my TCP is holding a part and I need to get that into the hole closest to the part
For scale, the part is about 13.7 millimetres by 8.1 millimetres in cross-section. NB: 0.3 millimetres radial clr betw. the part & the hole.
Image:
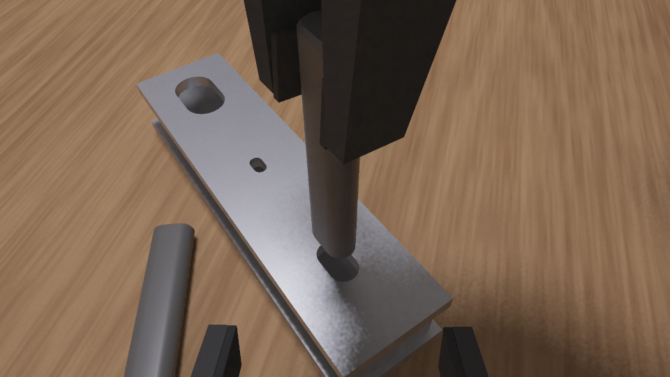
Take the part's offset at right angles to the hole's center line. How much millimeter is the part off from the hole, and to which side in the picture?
0.9 mm to the left
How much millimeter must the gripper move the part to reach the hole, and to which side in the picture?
0.9 mm to the right
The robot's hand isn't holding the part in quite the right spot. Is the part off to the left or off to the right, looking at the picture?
It's off to the left.
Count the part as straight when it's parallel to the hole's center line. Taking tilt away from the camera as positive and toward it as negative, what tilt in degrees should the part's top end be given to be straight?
+2°
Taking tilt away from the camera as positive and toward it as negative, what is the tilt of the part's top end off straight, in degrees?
-2°
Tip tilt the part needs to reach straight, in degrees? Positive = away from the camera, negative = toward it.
-2°
